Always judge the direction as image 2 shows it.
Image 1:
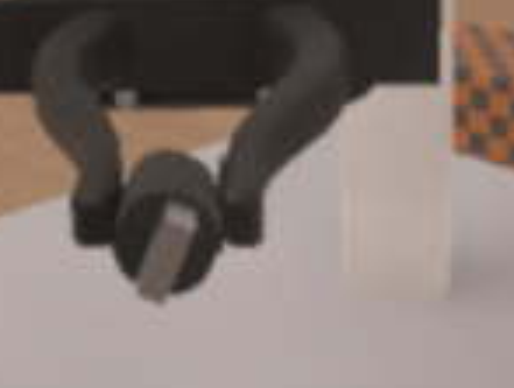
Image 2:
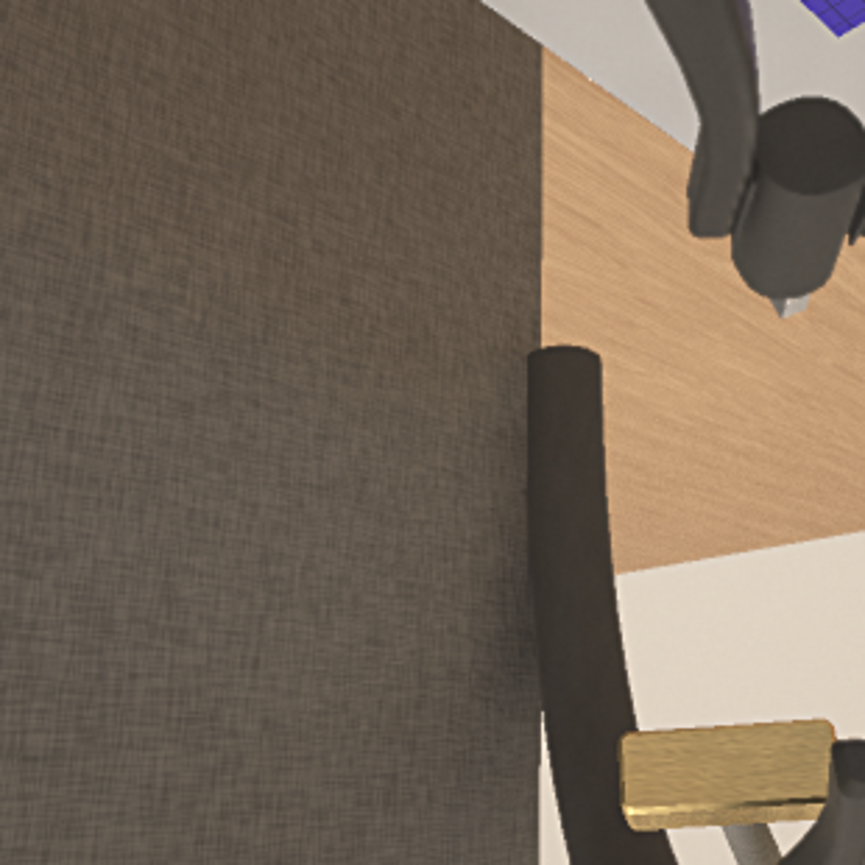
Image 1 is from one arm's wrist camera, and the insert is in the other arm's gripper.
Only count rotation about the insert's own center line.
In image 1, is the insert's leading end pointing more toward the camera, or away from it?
toward
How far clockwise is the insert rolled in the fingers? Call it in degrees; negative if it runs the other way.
-23.2
